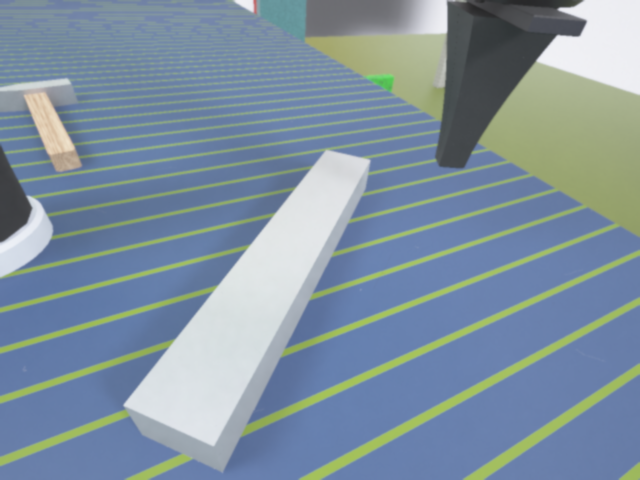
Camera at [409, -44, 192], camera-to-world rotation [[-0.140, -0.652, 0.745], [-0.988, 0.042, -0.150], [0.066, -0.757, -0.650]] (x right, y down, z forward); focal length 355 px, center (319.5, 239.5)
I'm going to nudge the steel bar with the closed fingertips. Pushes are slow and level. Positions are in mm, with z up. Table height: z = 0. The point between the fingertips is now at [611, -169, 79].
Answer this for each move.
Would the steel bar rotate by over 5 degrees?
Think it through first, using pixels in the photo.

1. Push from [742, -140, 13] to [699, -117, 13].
Center of mass: [293, 253]
Path: [353, 159] to [340, 181]
The line of the push goes through the center of mass.
That leaves almost no lever to turn it.
Answer: No
